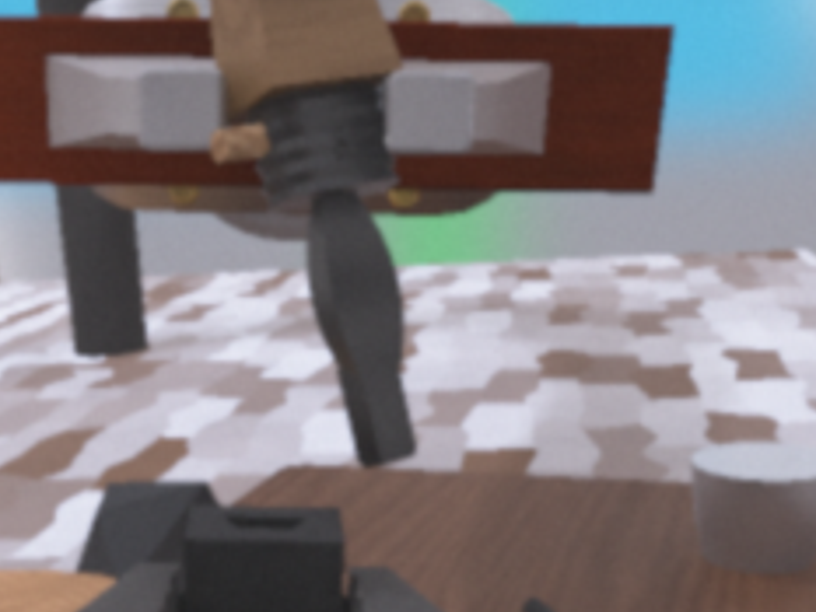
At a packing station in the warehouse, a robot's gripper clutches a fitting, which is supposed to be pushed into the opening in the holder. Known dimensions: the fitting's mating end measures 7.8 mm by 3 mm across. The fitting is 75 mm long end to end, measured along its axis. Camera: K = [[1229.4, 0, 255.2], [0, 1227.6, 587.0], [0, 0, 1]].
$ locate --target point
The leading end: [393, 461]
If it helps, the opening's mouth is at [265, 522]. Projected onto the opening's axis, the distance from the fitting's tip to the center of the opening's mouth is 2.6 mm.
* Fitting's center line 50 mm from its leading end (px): [293, 22]
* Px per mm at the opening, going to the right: 9.4
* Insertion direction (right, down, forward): [-0.01, 0.93, 0.37]
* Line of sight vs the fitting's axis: 86°
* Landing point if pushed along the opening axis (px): [392, 483]

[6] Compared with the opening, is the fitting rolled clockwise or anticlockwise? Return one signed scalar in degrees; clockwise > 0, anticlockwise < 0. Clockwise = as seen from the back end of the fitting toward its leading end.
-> -29

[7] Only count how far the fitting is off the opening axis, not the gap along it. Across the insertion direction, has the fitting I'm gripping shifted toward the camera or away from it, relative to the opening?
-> It has shifted away from the camera.

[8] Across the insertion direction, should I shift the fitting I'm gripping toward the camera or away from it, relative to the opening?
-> I should shift it toward the camera.

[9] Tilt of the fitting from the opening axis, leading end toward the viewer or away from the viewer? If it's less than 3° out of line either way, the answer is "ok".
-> Toward

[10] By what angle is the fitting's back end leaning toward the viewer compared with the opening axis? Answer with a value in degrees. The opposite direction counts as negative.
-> -13

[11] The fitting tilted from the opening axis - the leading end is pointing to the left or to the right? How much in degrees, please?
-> Right, 15°

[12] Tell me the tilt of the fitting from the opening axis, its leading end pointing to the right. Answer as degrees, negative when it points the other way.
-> +15

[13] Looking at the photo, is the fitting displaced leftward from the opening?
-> No
